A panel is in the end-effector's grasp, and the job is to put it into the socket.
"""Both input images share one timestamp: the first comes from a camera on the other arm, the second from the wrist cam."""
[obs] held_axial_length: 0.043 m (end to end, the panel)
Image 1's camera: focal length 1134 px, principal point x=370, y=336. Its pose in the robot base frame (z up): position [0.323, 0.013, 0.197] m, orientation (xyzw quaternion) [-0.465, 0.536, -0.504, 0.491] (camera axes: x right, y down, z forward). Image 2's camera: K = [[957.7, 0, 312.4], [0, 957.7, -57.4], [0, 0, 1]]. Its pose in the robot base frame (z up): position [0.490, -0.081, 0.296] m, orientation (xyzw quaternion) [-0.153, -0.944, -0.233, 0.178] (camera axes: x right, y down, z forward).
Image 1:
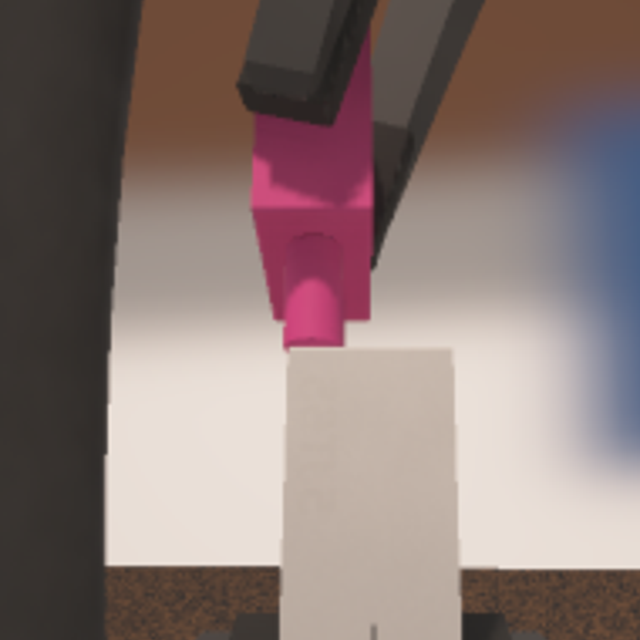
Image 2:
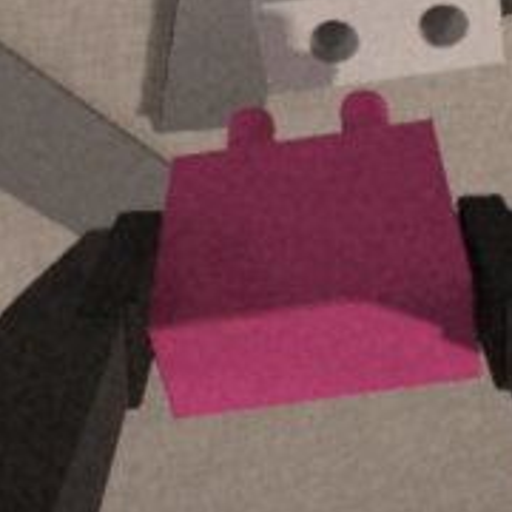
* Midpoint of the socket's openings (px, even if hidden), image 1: x=369, y=402
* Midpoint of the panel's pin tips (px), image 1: x=315, y=376
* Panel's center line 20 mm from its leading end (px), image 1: x=318, y=231
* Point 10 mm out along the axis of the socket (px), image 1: x=369, y=318
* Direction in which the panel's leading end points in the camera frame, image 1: [0.00, 0.93, -0.37]
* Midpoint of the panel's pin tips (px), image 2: x=307, y=115
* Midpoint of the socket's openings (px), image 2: x=388, y=34
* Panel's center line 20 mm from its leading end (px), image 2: x=311, y=208
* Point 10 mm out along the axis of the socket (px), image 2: x=394, y=71
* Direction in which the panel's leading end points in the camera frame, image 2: [-0.03, -0.42, 0.91]
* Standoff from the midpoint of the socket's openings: 8 mm
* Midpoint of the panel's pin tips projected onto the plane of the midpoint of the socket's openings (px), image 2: x=306, y=84
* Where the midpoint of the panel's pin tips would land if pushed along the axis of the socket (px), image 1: x=314, y=437
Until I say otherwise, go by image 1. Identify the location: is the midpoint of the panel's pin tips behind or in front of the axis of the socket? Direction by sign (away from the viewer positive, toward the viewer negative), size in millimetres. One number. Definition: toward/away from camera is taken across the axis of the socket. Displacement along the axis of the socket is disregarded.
14
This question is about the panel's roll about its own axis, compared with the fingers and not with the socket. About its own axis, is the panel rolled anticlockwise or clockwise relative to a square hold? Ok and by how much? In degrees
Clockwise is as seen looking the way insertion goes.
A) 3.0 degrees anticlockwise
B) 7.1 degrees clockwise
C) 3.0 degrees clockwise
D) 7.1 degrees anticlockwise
D
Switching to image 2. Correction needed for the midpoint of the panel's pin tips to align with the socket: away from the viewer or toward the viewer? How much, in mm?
Toward, 7 mm
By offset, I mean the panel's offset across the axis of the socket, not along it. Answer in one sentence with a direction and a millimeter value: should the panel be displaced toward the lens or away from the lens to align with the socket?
It should be displaced 7 mm toward the lens.
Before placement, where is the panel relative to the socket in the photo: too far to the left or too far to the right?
It's too far to the left.
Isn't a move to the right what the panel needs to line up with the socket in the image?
Yes
